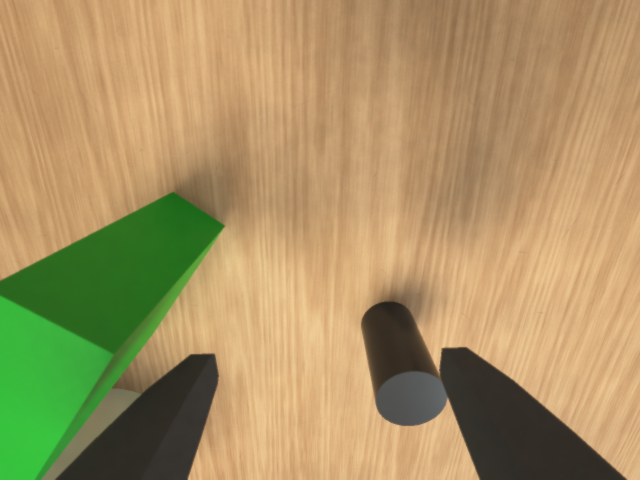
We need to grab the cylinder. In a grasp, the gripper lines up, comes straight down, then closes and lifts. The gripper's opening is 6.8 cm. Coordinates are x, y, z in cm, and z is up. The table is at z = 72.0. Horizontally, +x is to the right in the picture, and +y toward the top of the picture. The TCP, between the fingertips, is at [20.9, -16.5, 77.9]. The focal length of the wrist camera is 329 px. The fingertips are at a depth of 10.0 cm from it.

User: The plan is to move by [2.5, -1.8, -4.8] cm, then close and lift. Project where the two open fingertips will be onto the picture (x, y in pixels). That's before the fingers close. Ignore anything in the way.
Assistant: [305, 322] and [454, 318]

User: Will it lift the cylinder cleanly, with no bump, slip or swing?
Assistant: Yes.

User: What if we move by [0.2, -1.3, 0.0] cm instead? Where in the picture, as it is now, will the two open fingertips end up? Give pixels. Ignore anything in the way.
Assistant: [228, 396] and [442, 391]

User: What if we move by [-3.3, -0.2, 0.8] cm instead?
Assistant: [93, 389] and [331, 384]

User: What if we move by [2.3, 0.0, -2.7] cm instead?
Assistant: [297, 315] and [477, 310]

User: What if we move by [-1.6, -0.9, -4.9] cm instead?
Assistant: [216, 303] and [366, 299]
